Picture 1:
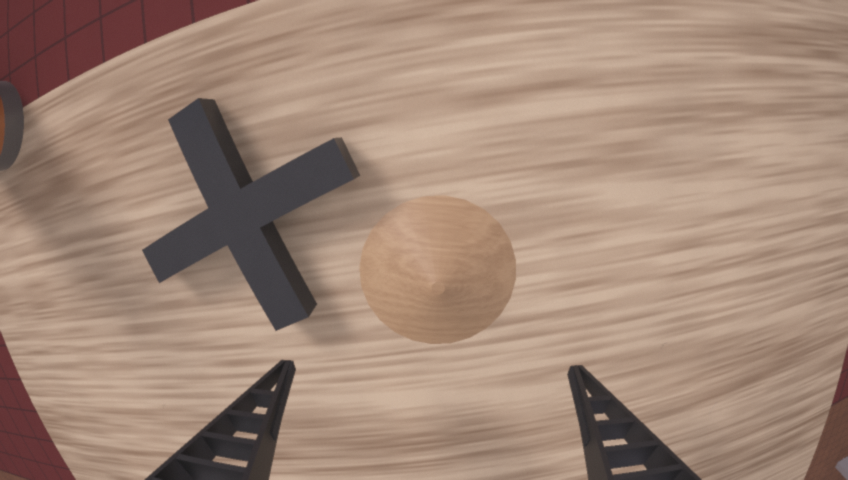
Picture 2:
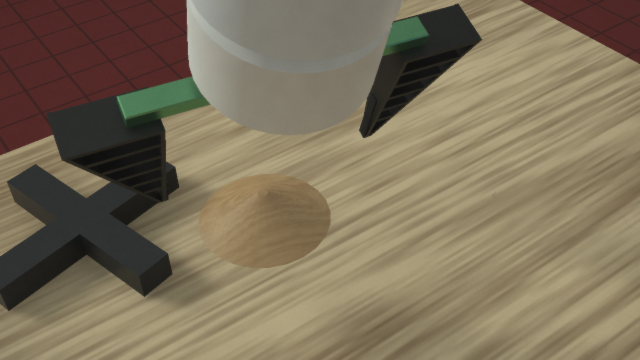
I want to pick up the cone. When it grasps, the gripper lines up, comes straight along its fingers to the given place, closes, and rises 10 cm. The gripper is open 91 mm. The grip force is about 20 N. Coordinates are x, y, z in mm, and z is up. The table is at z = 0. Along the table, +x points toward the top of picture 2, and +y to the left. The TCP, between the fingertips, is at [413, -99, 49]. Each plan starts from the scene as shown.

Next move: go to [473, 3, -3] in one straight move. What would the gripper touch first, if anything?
The cross-shaped block

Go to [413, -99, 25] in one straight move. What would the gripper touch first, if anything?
Nothing

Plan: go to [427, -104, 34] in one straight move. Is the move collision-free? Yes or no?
Yes
